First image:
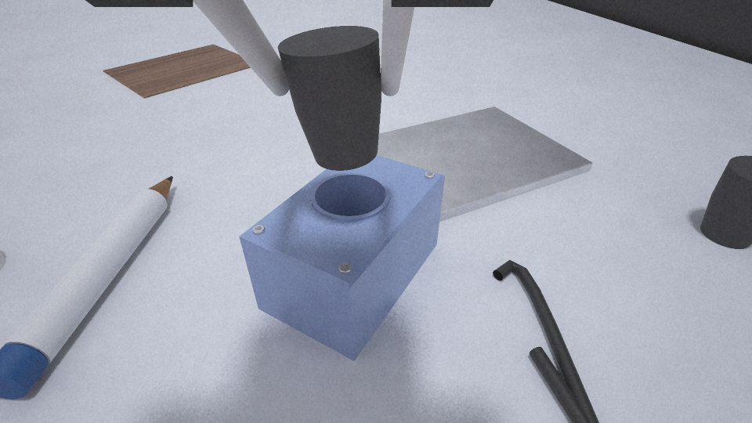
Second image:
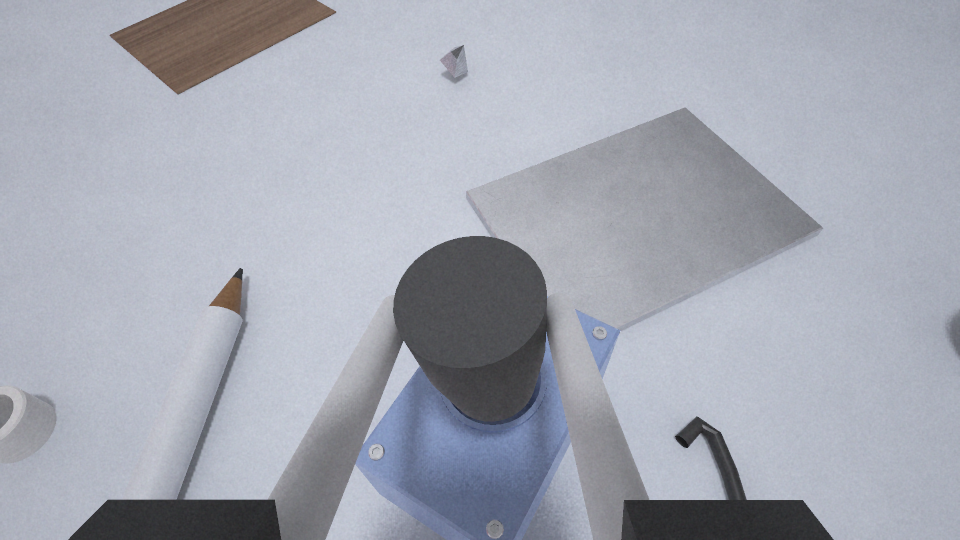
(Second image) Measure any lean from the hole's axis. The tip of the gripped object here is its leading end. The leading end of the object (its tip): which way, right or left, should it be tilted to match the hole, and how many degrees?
Left, 5.5°
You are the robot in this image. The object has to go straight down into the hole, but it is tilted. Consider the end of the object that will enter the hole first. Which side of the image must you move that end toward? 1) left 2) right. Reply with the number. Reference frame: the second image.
1
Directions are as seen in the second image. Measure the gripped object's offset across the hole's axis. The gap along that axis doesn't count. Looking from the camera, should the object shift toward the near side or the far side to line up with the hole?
Far side
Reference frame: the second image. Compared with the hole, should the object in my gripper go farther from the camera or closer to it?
It should go farther from the camera.
